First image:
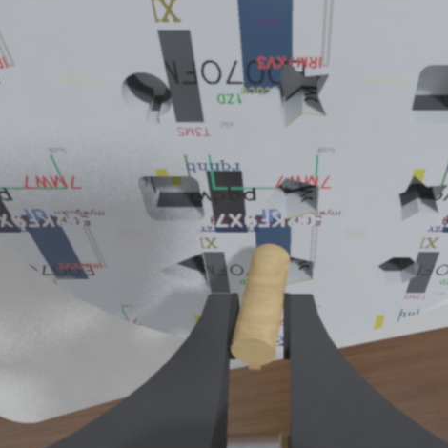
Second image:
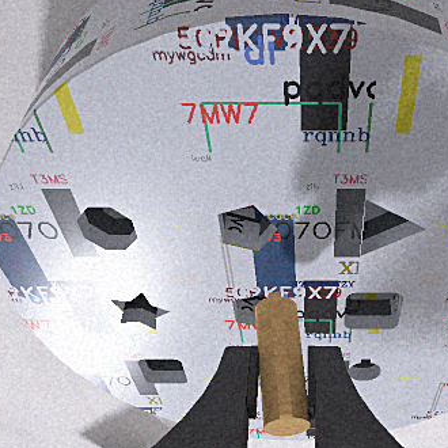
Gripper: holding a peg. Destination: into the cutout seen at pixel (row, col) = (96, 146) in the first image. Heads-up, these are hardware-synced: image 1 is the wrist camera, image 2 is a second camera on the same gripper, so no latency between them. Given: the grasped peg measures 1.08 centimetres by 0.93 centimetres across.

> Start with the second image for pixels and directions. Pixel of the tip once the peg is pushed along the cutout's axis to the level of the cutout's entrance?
[277, 280]
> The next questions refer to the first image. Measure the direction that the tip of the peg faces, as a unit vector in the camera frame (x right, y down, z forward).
[0.11, -0.75, 0.65]
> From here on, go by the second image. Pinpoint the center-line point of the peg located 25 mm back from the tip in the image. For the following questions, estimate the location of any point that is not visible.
[285, 411]
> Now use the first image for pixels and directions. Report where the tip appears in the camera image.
[271, 258]
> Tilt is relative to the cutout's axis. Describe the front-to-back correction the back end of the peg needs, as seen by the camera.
Leaning away from the camera
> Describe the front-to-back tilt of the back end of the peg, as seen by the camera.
Leaning toward the camera
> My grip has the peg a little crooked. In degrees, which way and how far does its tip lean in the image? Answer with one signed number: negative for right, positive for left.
-7°
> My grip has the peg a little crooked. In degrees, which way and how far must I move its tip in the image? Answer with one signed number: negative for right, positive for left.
7°
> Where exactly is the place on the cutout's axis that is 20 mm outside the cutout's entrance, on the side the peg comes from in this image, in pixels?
[128, 164]
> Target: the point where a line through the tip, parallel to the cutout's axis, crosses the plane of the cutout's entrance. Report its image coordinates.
[271, 232]
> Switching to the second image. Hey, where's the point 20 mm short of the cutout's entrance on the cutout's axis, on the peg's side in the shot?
[368, 433]
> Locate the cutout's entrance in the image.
[364, 371]
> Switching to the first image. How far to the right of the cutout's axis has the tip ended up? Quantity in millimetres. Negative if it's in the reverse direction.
+30.2
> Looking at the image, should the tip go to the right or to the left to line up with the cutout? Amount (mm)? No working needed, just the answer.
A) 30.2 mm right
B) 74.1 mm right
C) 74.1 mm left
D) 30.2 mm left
D
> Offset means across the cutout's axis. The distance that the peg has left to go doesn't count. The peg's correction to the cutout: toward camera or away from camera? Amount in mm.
Toward camera, 32.3 mm.
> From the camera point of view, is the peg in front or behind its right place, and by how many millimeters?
Behind, 32.3 mm
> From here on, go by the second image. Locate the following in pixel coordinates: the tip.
[276, 308]
